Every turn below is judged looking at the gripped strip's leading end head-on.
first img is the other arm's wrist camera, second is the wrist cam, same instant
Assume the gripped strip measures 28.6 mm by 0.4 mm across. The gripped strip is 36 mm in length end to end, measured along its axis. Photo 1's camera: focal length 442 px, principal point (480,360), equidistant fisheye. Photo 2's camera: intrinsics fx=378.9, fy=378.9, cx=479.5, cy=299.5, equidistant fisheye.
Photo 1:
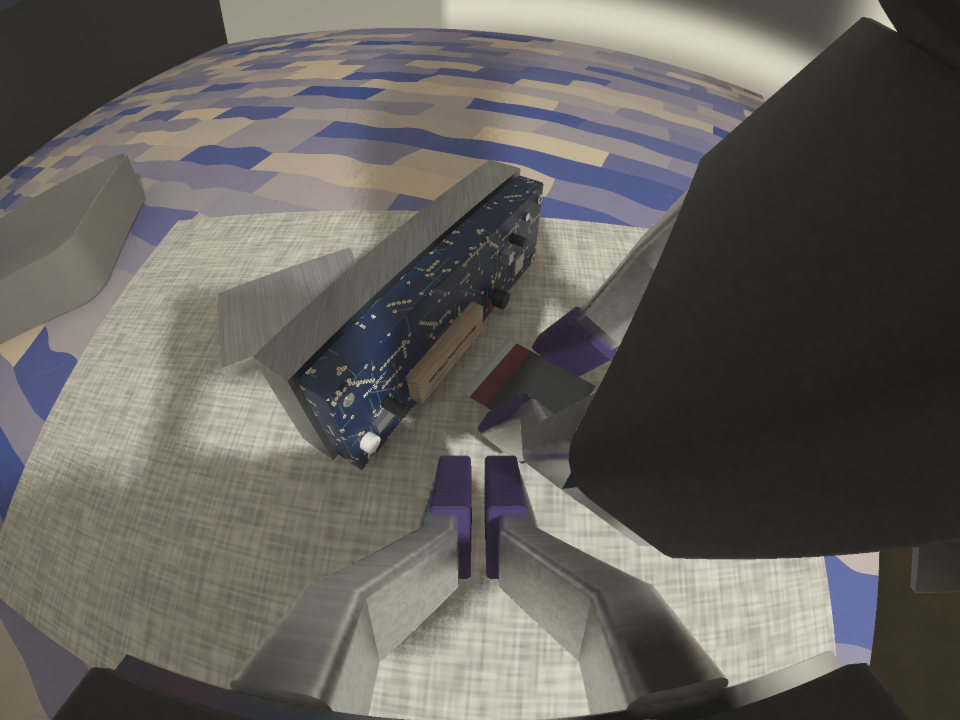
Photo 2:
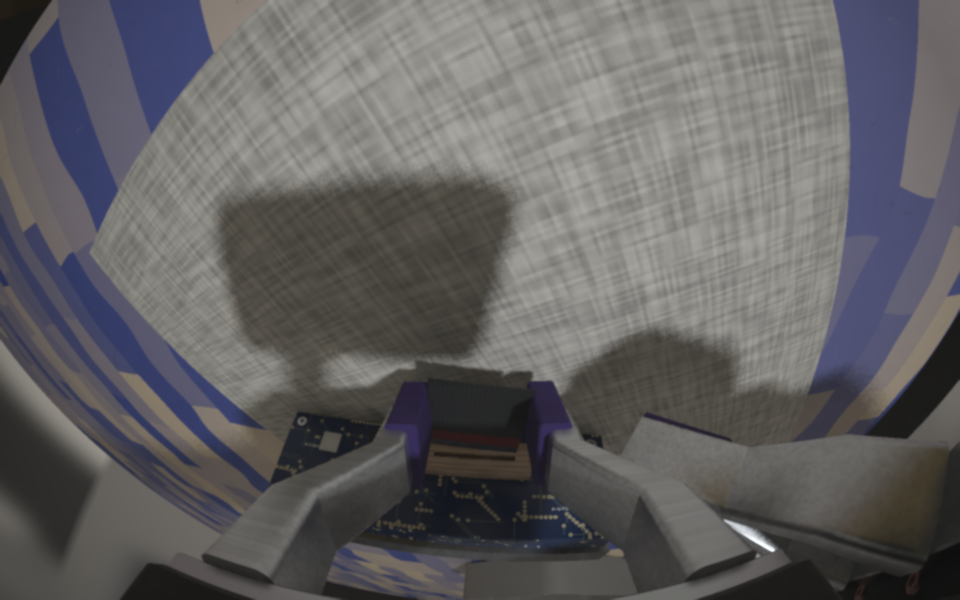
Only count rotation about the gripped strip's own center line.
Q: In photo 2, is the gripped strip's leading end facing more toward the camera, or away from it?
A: Away
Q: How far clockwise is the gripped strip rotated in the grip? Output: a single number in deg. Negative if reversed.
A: -5
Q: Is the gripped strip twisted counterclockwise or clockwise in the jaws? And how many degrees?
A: 5° counterclockwise
